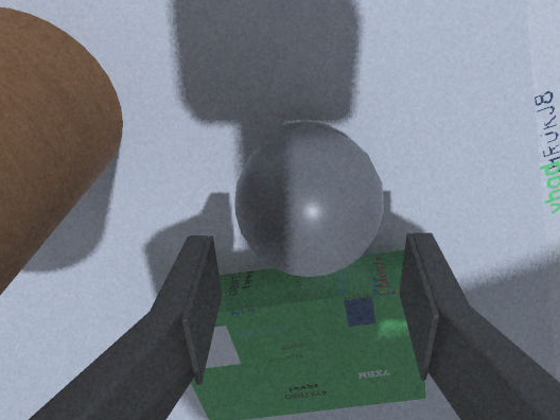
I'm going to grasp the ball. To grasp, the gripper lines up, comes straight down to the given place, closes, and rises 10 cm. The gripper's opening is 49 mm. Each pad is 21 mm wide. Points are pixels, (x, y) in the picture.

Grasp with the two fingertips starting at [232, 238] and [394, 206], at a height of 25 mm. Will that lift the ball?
Yes.
